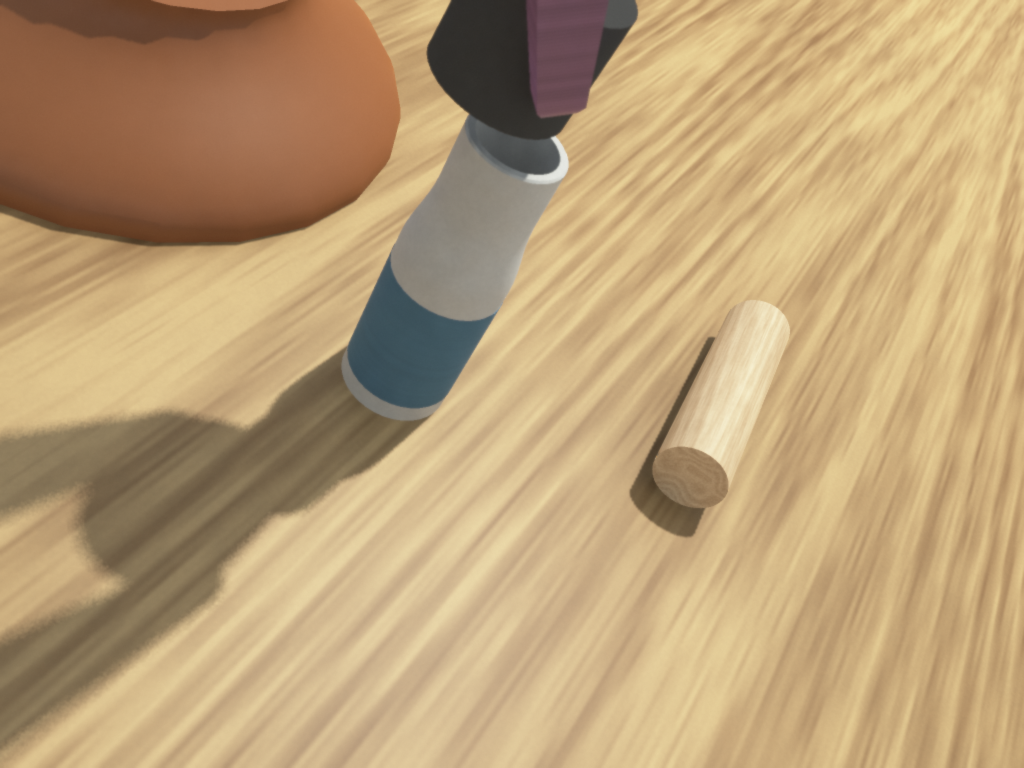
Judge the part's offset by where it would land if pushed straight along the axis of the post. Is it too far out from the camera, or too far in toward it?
Too far in toward the camera, 2.1 mm.
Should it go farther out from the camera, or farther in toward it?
Farther out from the camera, 2.1 mm.
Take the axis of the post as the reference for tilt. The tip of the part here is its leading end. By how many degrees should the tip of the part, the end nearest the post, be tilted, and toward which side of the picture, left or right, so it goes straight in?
4° to the right
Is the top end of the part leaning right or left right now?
Right
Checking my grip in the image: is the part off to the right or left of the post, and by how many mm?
Left, 6.5 mm
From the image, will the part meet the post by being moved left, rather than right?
No
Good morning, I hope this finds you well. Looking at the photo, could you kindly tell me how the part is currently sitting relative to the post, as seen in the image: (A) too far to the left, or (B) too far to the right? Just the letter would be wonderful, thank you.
A
